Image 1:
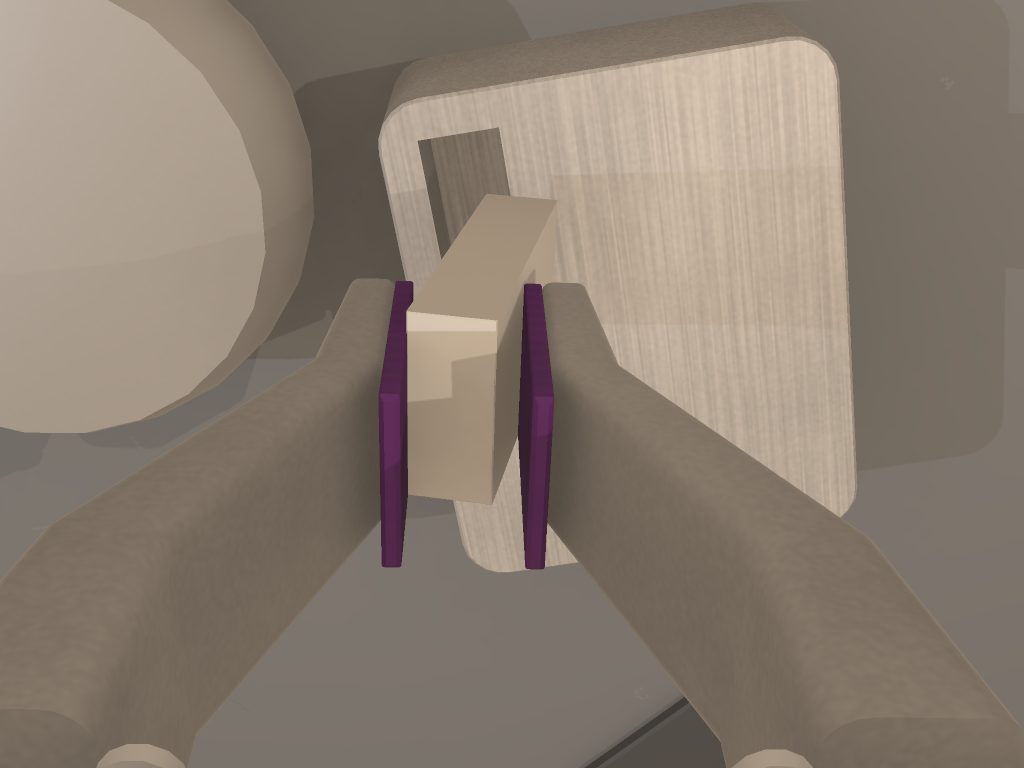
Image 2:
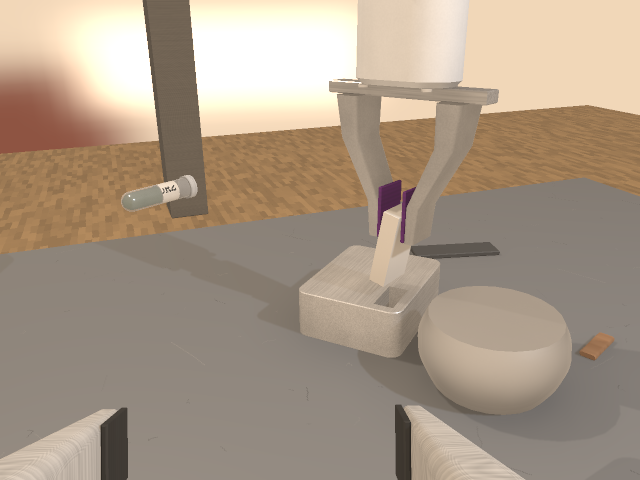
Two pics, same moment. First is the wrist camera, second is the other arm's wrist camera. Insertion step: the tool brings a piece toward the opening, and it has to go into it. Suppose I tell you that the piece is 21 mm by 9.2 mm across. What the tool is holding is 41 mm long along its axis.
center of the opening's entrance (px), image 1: (473, 215)
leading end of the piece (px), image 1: (519, 273)
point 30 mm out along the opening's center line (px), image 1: (470, 299)
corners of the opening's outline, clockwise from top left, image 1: (417, 140), (498, 127), (525, 286), (449, 298)
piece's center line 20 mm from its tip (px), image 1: (489, 333)
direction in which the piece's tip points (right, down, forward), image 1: [0.18, -0.42, 0.89]
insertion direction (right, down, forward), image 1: [-0.02, -0.44, 0.90]
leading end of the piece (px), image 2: (386, 276)
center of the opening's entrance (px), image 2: (391, 296)
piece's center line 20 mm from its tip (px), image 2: (394, 244)
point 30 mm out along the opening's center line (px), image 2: (393, 244)
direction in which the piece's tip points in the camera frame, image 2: [-0.14, 0.86, 0.48]
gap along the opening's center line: 8.3 mm
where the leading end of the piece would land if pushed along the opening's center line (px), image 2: (386, 290)
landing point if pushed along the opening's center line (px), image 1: (517, 252)
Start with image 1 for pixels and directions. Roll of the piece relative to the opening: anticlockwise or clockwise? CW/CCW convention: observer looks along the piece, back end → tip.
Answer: clockwise
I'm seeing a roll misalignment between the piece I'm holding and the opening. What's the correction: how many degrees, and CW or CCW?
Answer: 11° CCW
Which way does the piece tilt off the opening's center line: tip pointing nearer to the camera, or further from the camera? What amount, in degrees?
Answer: 1 deg further
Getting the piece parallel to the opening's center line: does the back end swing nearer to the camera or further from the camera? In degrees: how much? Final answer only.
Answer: 1 deg further
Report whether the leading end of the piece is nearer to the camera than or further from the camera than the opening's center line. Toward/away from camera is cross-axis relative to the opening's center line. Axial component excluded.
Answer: further
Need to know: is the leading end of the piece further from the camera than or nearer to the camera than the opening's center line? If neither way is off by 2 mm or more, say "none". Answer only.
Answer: further
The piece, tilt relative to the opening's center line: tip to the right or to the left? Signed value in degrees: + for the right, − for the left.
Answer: 11
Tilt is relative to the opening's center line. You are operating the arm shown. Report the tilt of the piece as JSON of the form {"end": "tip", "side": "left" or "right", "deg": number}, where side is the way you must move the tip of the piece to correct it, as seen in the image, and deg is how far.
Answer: {"end": "tip", "side": "left", "deg": 11}
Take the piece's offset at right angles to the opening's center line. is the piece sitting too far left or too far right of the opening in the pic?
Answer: too far right
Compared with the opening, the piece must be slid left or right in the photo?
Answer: Left
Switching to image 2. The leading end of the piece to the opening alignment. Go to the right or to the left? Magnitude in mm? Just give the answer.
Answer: 2.6 mm right
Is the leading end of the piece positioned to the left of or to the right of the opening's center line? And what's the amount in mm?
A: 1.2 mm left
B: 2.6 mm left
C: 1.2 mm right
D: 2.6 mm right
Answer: B
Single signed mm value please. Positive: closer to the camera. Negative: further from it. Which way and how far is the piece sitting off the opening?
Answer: -7.5
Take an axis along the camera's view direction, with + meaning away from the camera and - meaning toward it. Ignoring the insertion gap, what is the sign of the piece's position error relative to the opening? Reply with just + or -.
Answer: +
